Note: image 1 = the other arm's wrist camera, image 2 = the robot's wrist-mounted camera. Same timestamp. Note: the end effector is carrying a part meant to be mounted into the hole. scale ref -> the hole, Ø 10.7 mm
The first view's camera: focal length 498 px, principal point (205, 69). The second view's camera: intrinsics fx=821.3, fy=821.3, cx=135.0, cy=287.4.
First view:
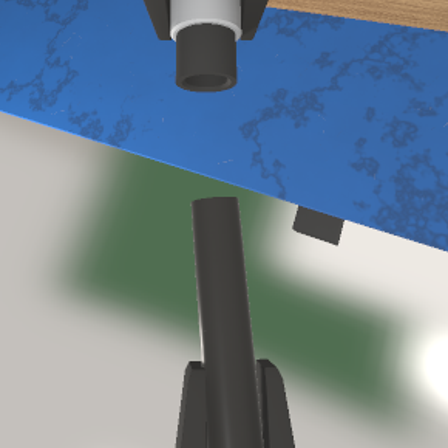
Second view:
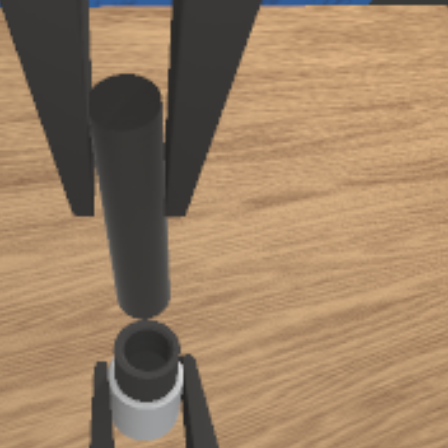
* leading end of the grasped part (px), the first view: (214, 200)
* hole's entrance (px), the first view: (206, 82)
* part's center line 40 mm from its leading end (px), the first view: (232, 416)
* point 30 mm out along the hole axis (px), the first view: (207, 209)
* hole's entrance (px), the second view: (147, 348)
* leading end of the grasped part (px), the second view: (143, 295)
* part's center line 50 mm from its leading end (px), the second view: (126, 123)
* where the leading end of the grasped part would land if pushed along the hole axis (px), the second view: (141, 361)
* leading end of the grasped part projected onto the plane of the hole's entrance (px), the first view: (213, 78)

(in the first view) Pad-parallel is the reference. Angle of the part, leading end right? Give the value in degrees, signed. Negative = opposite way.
-4

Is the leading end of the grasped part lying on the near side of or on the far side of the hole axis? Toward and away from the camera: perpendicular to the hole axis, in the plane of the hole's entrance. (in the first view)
near side

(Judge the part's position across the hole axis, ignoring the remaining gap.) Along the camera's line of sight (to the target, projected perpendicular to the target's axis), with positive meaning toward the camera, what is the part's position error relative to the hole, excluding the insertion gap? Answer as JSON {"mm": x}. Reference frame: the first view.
{"mm": 3.2}

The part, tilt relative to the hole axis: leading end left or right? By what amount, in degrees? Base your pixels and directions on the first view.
left, 4 deg

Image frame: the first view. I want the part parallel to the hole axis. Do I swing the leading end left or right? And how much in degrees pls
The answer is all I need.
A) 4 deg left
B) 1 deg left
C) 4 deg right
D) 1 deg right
C

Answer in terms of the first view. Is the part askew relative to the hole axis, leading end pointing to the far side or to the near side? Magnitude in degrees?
far side, 2 deg

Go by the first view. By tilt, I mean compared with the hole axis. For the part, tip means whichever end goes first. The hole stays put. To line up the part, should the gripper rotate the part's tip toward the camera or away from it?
Rotate the tip 2° toward the camera.

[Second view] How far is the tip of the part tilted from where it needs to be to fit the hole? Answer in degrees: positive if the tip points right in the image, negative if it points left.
+4°

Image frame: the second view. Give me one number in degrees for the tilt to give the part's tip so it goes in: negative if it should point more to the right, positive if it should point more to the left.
+4°
